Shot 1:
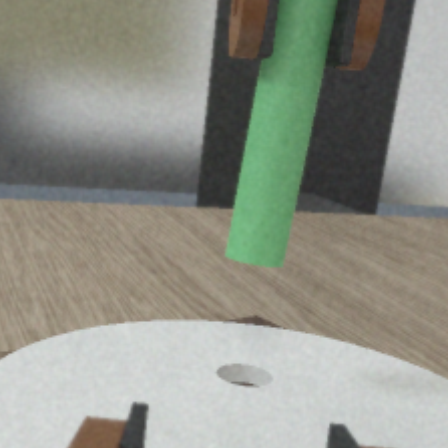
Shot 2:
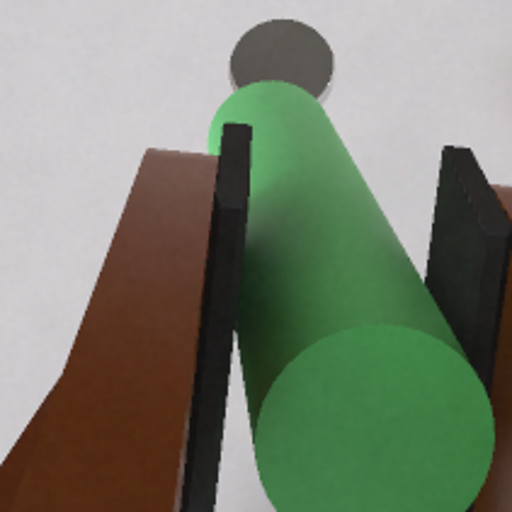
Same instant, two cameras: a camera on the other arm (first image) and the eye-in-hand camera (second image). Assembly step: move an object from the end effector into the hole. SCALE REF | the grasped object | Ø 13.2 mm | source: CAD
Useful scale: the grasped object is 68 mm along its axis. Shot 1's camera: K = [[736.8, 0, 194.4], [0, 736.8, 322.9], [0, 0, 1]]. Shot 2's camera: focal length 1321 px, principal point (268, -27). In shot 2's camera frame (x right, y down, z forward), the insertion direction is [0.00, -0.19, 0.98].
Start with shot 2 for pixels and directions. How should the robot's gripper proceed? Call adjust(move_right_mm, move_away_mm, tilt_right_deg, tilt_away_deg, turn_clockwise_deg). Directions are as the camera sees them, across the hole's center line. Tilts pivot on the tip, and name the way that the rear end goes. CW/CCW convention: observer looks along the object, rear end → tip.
adjust(1.5, -0.2, -5, 4, 0)
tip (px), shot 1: (254, 260)
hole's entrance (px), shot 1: (244, 375)
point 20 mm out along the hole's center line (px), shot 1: (255, 294)
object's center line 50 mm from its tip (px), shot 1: (300, 26)
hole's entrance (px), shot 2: (282, 70)
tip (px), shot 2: (270, 142)
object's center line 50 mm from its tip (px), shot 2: (332, 319)
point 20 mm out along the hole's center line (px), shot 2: (283, 118)
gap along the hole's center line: 28.0 mm
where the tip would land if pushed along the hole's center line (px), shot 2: (270, 72)
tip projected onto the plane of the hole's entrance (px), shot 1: (238, 375)
